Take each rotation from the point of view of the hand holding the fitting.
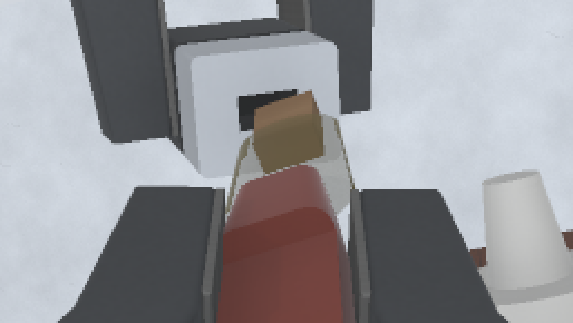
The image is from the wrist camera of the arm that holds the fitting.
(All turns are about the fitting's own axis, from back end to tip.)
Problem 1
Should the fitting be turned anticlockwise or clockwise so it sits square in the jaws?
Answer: Clockwise
